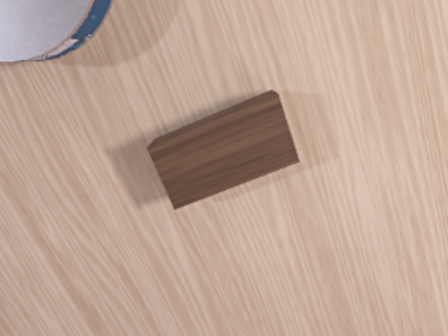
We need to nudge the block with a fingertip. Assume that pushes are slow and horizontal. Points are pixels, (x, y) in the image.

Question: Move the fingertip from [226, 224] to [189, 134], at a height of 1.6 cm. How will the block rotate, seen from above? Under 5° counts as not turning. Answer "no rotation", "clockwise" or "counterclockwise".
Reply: clockwise
